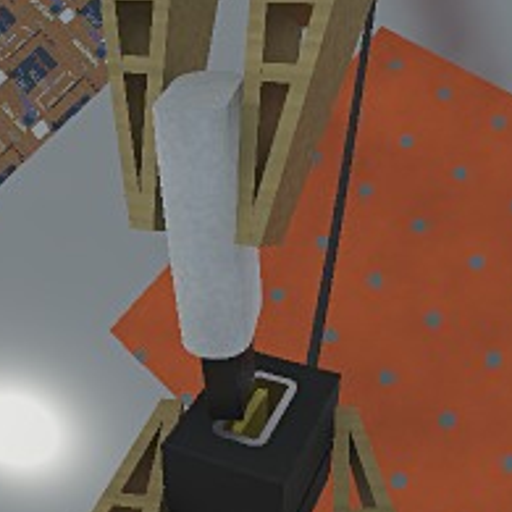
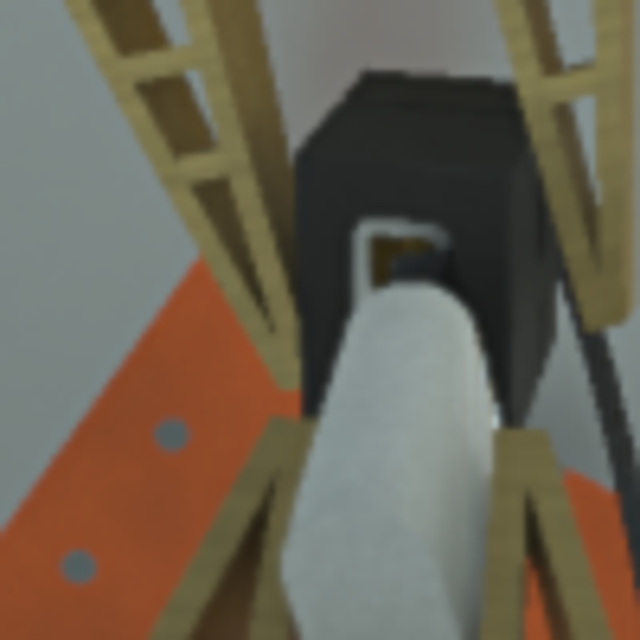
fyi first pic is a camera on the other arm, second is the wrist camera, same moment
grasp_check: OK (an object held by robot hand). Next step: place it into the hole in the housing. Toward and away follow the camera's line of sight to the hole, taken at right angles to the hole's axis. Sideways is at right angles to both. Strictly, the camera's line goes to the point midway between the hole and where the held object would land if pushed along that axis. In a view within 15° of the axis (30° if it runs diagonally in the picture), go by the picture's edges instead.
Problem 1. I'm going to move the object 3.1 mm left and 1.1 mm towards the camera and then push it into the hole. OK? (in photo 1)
Not yet. That move goes the wrong way. Tilt the object's tail end 7° right and 2° towards the camera, pivoting on its tip. Roll it 14° clockwise, as seen from its tail end. Shift the object 3.1 mm right and 1.1 mm towards the camera. Then slide it straight in.
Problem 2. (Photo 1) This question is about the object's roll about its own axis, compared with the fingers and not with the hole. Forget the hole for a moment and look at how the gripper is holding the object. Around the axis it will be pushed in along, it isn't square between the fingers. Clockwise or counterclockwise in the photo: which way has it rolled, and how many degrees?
counterclockwise, 14 degrees
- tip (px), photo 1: (234, 393)
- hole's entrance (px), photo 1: (256, 406)
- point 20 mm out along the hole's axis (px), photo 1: (261, 288)
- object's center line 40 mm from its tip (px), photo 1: (202, 121)
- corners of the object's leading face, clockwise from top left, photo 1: (225, 367), (256, 368), (243, 422), (209, 420)
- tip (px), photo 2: (441, 320)
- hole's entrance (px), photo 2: (403, 311)
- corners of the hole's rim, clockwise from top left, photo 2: (369, 232), (436, 239), (436, 387), (371, 380)
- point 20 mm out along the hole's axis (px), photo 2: (337, 428)
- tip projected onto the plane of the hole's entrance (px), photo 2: (445, 313)
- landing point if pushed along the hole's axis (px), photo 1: (233, 400)
